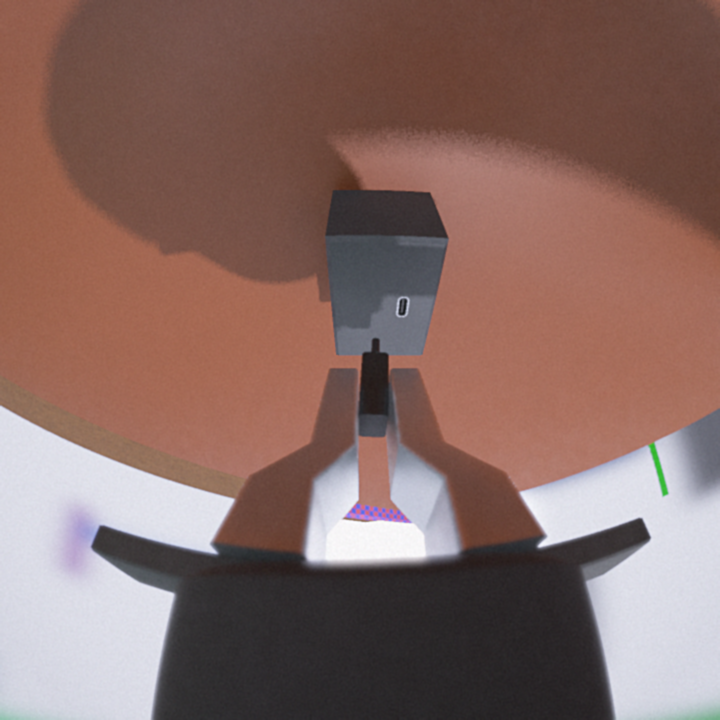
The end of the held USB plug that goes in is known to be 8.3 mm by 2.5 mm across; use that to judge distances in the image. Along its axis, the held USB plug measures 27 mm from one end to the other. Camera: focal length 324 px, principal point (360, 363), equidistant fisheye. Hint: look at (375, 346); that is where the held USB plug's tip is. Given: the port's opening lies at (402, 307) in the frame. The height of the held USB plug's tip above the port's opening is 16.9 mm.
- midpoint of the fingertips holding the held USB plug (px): (373, 402)
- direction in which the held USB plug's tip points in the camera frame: [0.06, -0.77, 0.63]
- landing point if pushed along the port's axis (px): (374, 306)
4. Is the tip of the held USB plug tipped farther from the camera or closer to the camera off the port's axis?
farther
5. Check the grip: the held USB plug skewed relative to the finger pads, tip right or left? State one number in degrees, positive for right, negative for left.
3
